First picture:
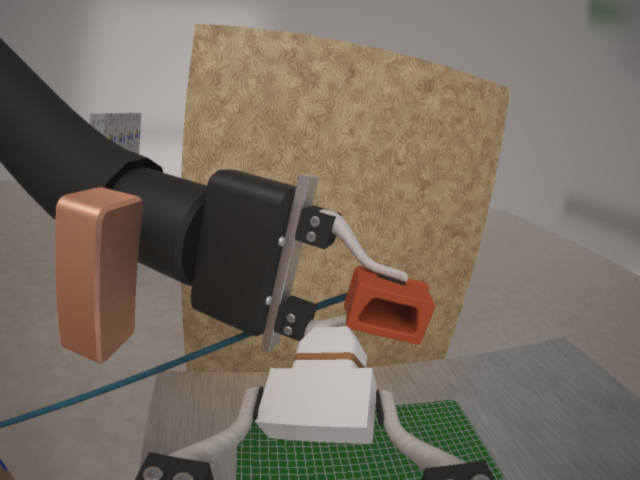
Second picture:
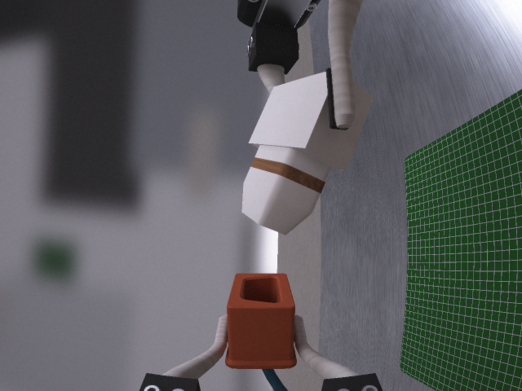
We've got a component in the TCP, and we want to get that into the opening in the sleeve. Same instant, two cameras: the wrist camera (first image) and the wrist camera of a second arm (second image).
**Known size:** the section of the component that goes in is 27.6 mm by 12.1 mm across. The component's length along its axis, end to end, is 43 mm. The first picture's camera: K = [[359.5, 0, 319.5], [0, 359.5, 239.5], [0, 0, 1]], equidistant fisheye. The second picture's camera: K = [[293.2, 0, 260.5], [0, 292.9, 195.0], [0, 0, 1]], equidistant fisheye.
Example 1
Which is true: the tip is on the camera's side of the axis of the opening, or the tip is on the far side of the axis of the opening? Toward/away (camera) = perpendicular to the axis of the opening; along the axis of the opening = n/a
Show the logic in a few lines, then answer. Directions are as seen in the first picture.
The first picture: tip at [332, 333], opening at [390, 316]
The second picture: tip at [261, 221], opening at [260, 287]
Let g be the gap along the axis, d the offset away from the first picture's camera, and s the offset to the right in the first picture
s ≈ -25.9 mm
In the first picture it looks 1.5 mm out along the axis: 0.45 g + 0.88 d + 0.15 s = 1.5
In the second picture it looks 19.0 mm out along the axis: 0.94 g + 0.12 d + 0.33 s = 19.0
Solving: g = 30.5 mm, d = -9.5 mm
Answer: camera's side
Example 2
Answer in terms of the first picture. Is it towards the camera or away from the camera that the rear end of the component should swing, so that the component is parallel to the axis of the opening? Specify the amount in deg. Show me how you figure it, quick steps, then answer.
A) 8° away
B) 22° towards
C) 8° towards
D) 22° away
Tip at [332, 333]
30 mm back along its center line: [320, 399]
If it were straight, that would be at [326, 377]
The difference has a component of 26.7 px away from the camera
At about 2.36 px/mm, that's 26.7 / 2.36 = 11.3 mm
Its rear end leans asin(11.3 / 30) = 22° that way, so its tip points towards the camera
Answer: B
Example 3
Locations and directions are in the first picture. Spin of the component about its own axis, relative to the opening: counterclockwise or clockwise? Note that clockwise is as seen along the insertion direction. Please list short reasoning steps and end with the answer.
Across its tip, its midline runs from [310, 334] to [354, 332]
Matched to the opening, that would run from [309, 328] to [353, 338]
So it's rolled about 25° counterclockwise
Answer: counterclockwise
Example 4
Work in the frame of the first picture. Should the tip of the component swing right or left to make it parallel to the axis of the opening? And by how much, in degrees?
left, 7°
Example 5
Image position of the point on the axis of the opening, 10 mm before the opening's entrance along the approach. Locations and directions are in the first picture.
[393, 326]
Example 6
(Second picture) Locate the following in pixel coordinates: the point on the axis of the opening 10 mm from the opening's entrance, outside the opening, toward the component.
[260, 264]
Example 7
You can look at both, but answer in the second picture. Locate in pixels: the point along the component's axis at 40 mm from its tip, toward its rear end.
[313, 99]
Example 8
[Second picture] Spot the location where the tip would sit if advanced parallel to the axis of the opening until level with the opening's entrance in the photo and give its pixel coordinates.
[261, 317]
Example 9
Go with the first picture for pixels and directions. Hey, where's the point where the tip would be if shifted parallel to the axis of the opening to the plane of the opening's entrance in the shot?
[335, 302]
